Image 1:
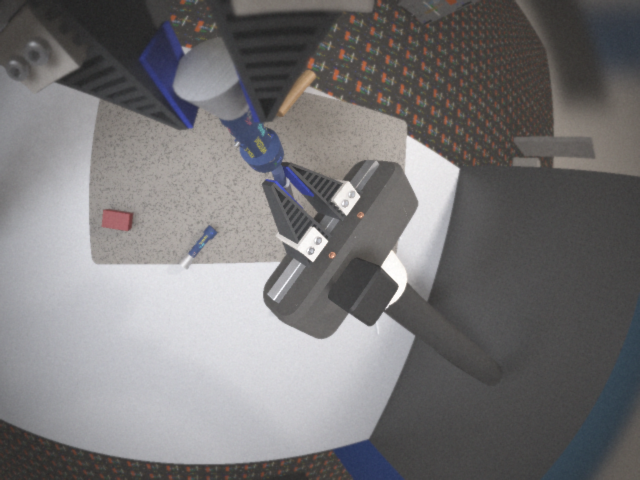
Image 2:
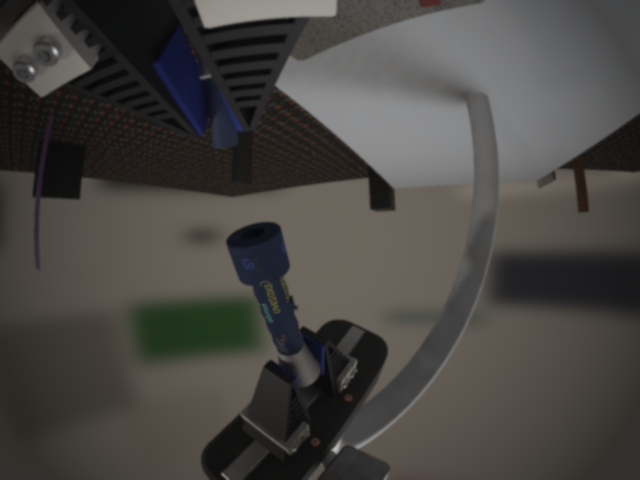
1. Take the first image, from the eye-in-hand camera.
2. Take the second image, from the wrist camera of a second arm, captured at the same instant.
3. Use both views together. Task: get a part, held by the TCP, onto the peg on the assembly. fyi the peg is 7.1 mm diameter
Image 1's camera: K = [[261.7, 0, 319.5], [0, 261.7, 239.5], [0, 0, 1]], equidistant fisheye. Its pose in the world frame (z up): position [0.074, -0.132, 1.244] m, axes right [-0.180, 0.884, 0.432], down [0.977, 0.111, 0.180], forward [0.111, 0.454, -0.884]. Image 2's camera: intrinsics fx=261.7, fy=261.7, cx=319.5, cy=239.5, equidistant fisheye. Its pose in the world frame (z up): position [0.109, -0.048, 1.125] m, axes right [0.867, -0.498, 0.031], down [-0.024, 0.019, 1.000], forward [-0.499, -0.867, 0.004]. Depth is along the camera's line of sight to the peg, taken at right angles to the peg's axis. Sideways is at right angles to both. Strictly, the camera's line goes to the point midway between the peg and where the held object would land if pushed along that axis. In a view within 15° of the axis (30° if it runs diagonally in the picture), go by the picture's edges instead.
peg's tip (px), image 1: (276, 169)
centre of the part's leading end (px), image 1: (265, 155)
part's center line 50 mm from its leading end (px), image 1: (233, 105)
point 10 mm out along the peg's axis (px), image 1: (273, 160)
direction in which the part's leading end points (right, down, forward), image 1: [-0.01, -0.01, 1.00]
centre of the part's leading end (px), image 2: (252, 233)
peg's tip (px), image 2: (225, 145)
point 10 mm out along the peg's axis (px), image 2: (230, 178)
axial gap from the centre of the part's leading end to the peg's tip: 27.1 mm
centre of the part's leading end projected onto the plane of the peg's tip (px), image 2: (241, 146)
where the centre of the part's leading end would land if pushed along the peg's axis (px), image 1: (274, 178)
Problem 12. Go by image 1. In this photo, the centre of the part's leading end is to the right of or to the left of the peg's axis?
left
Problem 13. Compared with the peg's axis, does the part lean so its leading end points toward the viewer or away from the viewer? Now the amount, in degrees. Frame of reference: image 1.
away, 11°
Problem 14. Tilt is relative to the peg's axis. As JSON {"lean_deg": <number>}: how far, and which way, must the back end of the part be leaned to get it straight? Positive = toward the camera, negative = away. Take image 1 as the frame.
{"lean_deg": -11}
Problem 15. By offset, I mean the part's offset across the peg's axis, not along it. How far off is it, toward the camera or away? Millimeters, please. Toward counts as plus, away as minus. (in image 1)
+5.3 mm
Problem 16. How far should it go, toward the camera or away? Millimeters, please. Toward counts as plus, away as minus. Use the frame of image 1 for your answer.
-5.3 mm
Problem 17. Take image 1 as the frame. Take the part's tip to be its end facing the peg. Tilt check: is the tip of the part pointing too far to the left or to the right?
right
